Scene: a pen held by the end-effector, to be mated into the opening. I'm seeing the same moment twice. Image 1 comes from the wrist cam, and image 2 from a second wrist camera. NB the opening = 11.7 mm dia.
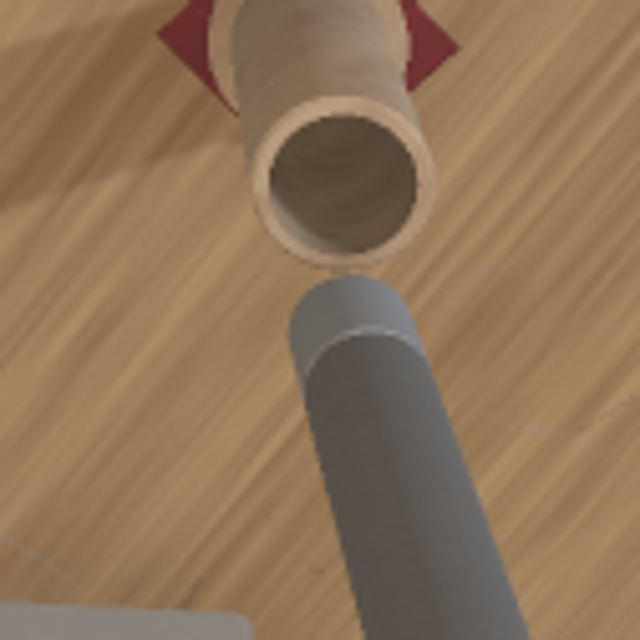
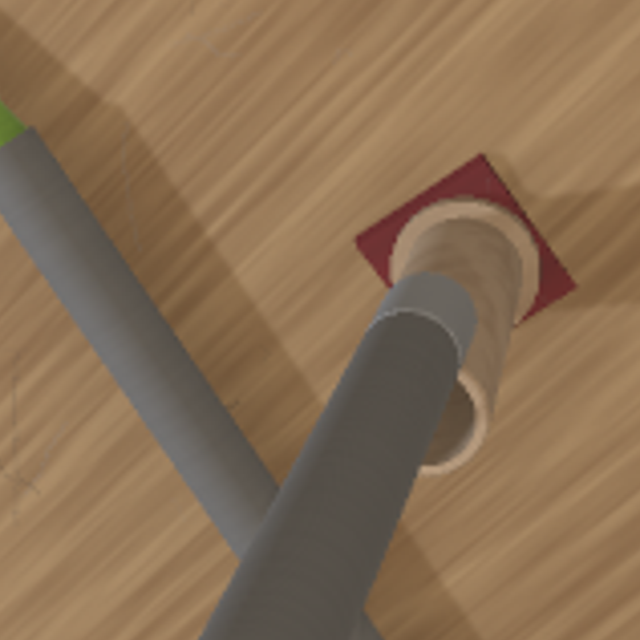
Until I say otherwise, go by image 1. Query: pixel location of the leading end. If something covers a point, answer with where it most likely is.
(349,327)
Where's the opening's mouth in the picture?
(343,185)
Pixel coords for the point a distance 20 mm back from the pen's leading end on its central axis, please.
(381,430)
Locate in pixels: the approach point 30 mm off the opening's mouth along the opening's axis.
(376,319)
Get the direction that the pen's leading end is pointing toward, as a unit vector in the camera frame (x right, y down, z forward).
[-0.27, -0.42, 0.86]
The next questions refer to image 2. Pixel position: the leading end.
(430,314)
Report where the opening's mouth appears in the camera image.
(421,416)
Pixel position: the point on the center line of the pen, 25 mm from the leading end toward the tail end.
(386,406)
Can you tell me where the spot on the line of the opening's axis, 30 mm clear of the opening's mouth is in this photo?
(380,552)
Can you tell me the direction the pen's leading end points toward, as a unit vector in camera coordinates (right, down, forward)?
[0.27, -0.34, 0.90]
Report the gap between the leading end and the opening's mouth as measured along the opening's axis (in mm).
0.4 mm
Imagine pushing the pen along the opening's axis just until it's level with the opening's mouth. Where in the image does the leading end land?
(430,313)
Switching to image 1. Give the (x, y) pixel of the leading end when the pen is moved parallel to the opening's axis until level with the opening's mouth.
(348,326)
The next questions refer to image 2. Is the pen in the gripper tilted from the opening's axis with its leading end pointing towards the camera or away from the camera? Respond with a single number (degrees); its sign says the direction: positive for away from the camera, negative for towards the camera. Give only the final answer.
1
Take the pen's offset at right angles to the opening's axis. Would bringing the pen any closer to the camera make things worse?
Yes
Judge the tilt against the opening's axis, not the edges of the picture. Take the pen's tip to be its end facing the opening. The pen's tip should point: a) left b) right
a
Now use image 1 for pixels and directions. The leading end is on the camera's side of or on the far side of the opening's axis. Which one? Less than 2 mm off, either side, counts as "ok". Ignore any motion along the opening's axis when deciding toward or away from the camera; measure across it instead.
far side
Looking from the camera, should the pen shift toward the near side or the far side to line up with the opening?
Near side
